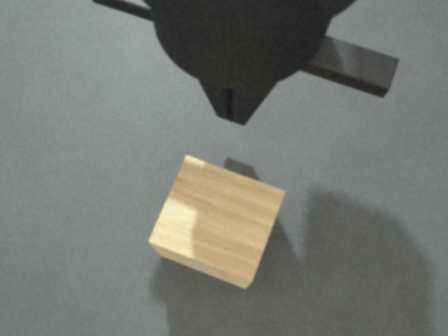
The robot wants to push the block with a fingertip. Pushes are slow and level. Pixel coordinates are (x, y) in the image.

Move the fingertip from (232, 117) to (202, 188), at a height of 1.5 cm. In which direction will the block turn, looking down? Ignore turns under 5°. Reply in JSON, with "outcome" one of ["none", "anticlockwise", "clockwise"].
{"outcome": "anticlockwise"}
